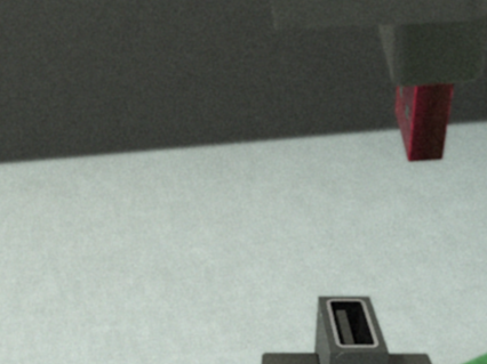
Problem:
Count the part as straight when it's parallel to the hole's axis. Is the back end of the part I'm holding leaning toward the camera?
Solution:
Yes.
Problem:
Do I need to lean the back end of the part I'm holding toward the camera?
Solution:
No.
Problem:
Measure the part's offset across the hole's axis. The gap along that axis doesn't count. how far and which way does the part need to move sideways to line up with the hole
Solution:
6.4 mm left
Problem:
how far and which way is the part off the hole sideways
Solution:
6.4 mm right
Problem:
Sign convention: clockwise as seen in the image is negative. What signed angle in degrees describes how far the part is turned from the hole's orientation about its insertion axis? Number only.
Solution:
-3
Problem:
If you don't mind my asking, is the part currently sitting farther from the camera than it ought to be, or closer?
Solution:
farther
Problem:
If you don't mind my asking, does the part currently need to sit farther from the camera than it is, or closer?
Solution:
closer
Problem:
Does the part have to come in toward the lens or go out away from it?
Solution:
in
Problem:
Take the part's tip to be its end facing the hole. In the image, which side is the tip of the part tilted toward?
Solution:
Right
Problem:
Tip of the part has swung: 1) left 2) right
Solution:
2
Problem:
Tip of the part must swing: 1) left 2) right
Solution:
1
